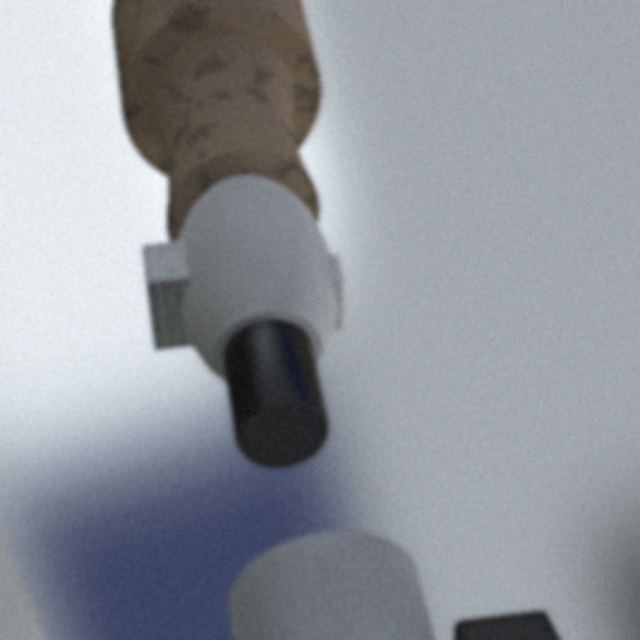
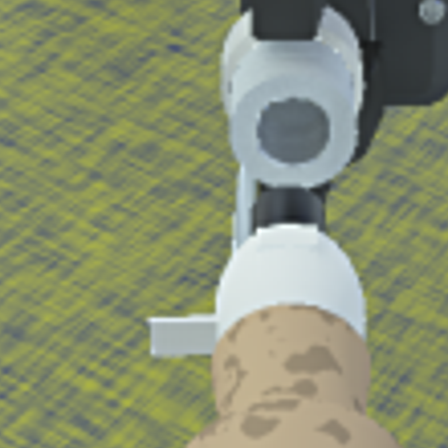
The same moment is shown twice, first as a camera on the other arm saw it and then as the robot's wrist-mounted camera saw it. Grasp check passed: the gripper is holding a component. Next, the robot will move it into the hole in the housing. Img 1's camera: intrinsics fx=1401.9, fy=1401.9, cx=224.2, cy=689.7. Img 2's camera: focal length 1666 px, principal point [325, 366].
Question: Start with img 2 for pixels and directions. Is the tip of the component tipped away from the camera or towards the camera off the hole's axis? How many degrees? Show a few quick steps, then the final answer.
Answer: If it were straight, the component would be seen about 30° from end-on
It's seen about 30° from end-on
Its back end leans 30 - 30 = 0°
Answer: 0°
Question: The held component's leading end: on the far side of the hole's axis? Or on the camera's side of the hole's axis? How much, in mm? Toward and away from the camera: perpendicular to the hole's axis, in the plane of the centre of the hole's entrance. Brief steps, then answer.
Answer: Img 2: tip at [288, 216], hole at [293, 133]
Img 1: tip at [283, 437], hole at [324, 594]
Let g be the gap along the axis, d the offset away from img 2's camera, and s the offset to the right in img 2
s ≈ -1.0 mm
In img 2 it looks 10.4 mm out along the axis: 0.46 g + 0.89 d = 10.4
In img 1 it looks 16.2 mm out along the axis: 0.8 g + 0.07 d + 0.59 s = 16.2
Solving: g = 20.9 mm, d = 0.9 mm
Answer: 0.9 mm to the far side
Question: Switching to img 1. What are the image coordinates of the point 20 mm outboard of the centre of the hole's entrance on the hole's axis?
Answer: [294, 434]
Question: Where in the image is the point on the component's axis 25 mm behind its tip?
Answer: [252, 271]
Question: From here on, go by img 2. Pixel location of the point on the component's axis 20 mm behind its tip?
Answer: [289, 301]
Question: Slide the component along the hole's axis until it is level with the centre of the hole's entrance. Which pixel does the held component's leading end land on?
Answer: [286, 140]
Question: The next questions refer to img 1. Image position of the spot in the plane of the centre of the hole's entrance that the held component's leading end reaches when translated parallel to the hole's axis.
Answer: [313, 602]
